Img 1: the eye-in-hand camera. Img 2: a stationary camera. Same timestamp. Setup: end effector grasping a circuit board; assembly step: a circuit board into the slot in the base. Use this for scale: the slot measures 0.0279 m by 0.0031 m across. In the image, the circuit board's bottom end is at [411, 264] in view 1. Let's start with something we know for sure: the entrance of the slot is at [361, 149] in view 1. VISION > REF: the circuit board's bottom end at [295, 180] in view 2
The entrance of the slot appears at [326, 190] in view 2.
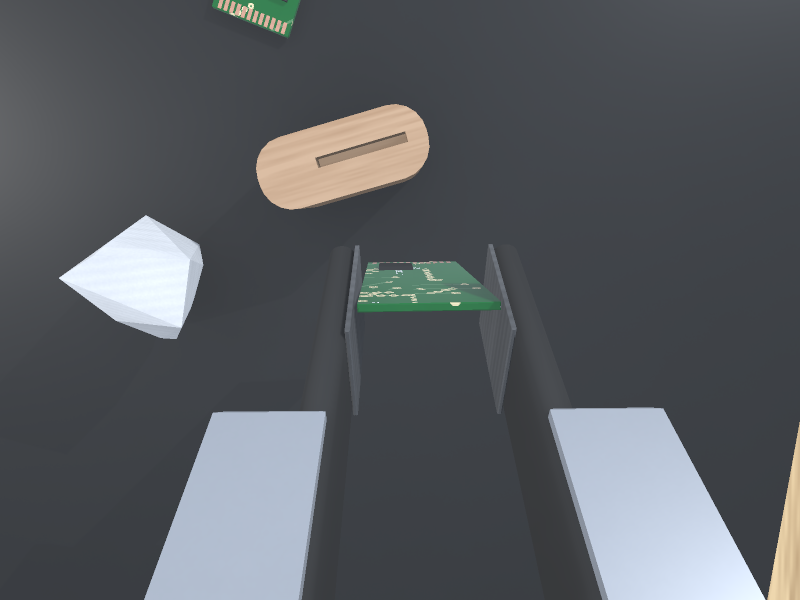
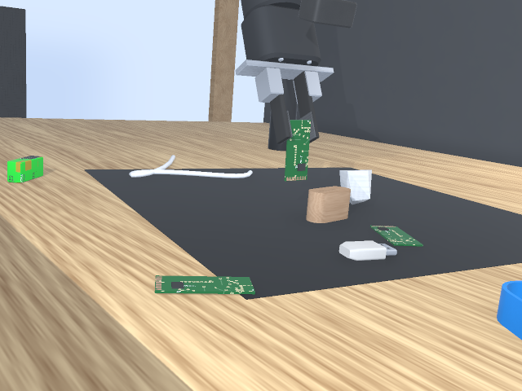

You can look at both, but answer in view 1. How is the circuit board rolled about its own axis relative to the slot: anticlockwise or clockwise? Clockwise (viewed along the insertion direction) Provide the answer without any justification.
clockwise
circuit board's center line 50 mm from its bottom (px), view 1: [424, 295]
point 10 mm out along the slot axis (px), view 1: [358, 146]
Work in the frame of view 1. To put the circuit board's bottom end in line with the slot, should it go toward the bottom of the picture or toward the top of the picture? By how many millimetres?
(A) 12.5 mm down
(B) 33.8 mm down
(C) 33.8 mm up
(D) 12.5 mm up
C
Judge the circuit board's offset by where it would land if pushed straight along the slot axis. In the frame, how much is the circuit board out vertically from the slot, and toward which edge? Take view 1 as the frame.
33.8 mm, toward the bottom edge
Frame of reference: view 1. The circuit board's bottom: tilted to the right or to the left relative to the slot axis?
left
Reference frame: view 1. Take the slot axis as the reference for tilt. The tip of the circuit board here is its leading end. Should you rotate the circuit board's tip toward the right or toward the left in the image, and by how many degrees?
Toward the right, 2°
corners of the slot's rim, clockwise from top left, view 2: [316, 191], [334, 188], [336, 189], [319, 191]
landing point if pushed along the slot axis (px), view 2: [295, 184]
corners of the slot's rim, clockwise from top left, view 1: [315, 157], [405, 131], [408, 141], [318, 168]
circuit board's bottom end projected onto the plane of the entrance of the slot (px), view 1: [411, 263]
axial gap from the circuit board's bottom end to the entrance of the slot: 3.7 mm
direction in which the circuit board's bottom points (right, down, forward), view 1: [-0.03, -0.20, 0.98]
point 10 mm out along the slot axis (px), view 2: [327, 180]
